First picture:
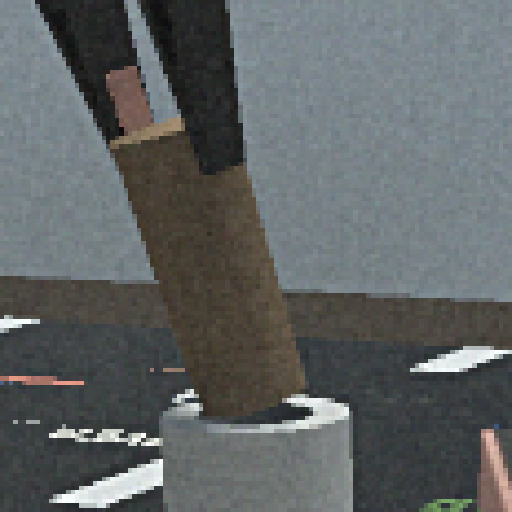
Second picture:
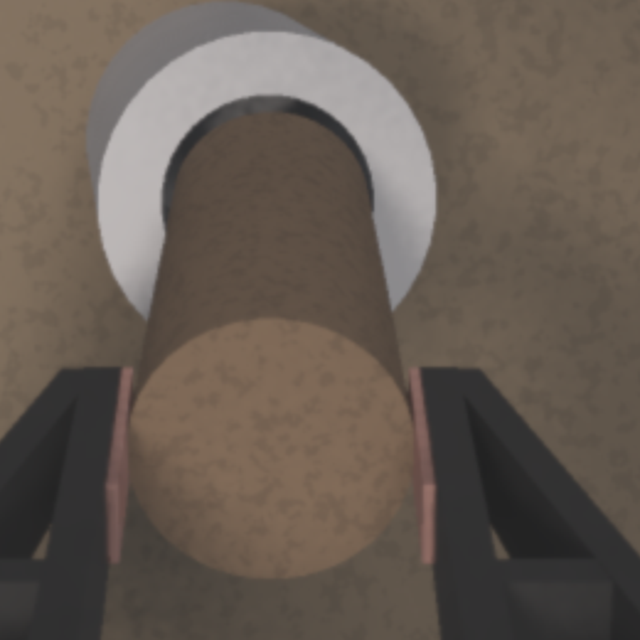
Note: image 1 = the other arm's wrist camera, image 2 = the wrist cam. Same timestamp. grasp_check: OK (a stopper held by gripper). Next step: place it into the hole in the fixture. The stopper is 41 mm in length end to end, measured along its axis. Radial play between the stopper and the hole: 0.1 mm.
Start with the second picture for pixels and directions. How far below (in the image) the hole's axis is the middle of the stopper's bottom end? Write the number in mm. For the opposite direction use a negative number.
0
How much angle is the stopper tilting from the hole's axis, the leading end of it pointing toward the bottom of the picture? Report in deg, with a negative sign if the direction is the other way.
-13.5
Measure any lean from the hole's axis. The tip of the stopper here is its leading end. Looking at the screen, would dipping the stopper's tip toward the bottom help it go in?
Yes
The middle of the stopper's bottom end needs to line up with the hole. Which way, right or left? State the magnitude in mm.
0 mm
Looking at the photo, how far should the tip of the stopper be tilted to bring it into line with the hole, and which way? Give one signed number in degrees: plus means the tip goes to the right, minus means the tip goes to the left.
-5.5°
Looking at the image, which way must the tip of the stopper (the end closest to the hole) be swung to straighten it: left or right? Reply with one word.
left
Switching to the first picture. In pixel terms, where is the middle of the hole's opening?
(255, 413)
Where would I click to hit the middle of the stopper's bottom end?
(254, 399)
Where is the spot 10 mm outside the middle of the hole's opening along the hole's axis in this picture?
(252, 343)
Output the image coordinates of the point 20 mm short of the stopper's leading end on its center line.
(213, 265)
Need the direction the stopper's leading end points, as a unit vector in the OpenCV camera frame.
[0.29, 0.95, 0.08]
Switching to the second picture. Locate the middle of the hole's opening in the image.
(268, 201)
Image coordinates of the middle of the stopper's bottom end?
(270, 204)
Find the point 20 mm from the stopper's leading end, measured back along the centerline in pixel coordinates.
(270, 310)
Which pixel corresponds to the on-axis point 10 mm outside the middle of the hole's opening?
(281, 219)
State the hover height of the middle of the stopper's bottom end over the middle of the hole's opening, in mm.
2
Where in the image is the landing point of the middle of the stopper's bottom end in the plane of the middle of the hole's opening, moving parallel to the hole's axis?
(268, 200)
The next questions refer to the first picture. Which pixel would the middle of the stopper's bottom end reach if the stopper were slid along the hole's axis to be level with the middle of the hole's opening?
(255, 413)
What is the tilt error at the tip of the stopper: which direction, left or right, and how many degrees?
Right, 14.4°
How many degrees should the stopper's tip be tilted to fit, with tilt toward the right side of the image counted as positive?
-14.4°
